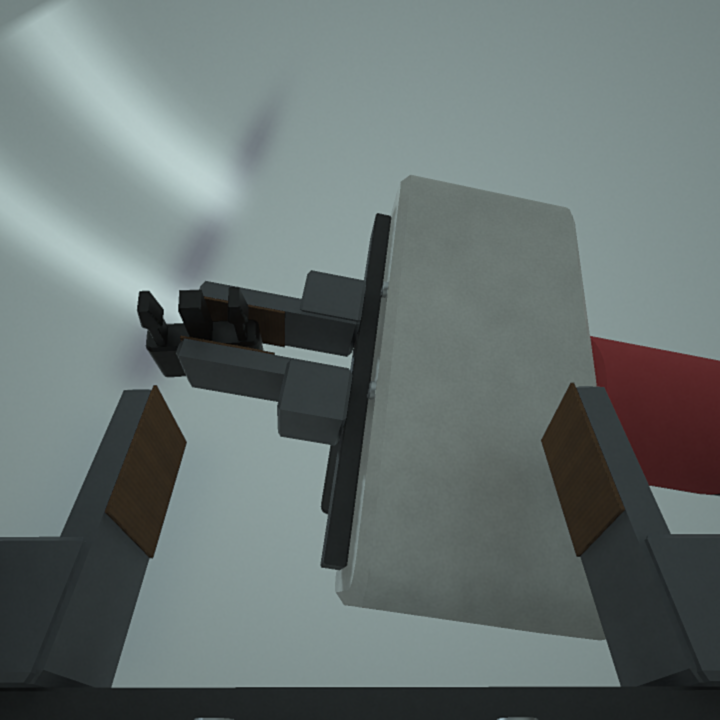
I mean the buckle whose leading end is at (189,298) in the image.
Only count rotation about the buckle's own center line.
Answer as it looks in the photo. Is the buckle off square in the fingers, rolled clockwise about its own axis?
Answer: No

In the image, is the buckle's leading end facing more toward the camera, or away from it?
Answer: Toward

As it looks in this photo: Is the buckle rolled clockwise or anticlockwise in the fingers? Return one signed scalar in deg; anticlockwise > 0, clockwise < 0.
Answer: +14

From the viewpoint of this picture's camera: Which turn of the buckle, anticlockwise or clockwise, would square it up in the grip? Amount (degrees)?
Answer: Clockwise, 14°

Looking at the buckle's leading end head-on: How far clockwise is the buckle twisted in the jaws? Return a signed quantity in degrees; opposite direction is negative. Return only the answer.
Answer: -14
